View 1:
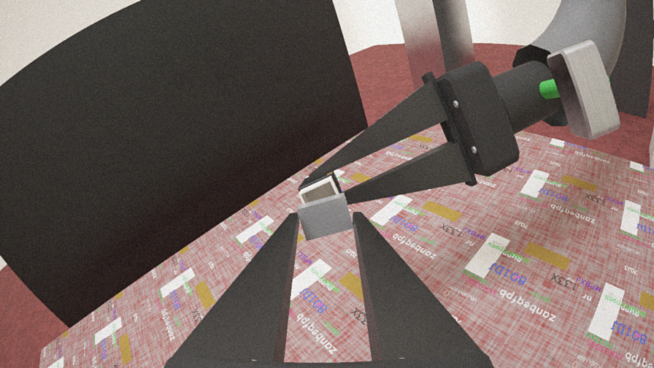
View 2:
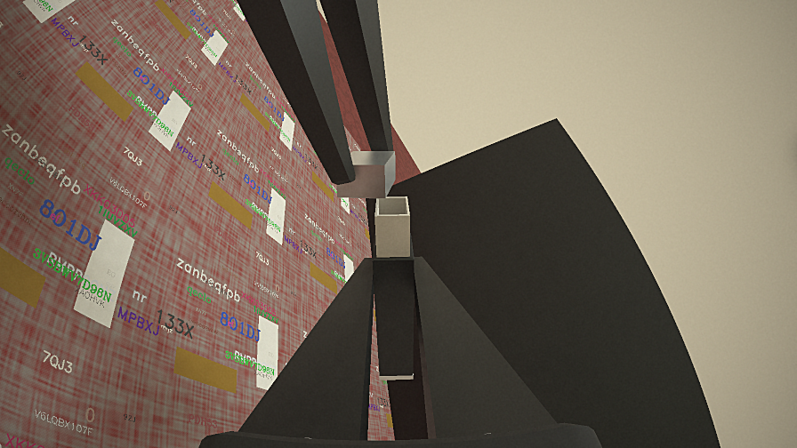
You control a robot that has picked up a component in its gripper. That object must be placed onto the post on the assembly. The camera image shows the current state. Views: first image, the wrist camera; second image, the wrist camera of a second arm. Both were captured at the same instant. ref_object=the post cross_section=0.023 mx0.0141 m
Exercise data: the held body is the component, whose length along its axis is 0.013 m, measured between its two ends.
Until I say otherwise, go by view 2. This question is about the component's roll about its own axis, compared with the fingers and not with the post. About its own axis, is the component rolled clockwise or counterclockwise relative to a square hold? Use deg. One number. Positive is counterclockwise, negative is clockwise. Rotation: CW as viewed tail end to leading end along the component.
16
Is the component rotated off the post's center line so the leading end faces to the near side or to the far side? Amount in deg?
near side, 1°
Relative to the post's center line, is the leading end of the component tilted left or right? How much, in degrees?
0°
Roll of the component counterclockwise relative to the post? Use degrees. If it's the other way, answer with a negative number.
-9
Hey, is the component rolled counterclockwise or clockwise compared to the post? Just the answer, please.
clockwise
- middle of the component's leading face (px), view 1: [325, 213]
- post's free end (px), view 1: [319, 196]
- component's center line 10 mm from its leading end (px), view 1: [325, 217]
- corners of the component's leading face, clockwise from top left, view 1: [299, 204], [344, 192], [352, 222], [308, 234]
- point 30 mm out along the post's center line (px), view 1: [318, 206]
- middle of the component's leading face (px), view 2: [368, 188]
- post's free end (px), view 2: [392, 205]
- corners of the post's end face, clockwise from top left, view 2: [376, 197], [407, 196], [409, 215], [374, 216]
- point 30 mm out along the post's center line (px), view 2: [390, 136]
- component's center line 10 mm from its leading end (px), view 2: [367, 165]
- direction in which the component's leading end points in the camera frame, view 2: [0.01, 0.93, 0.38]
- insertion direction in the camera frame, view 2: [0.01, 0.92, 0.40]
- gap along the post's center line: 8 mm
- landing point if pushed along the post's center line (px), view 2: [369, 206]
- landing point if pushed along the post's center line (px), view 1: [326, 210]
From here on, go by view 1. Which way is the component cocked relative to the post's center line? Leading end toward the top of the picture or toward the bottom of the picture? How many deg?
up, 1°
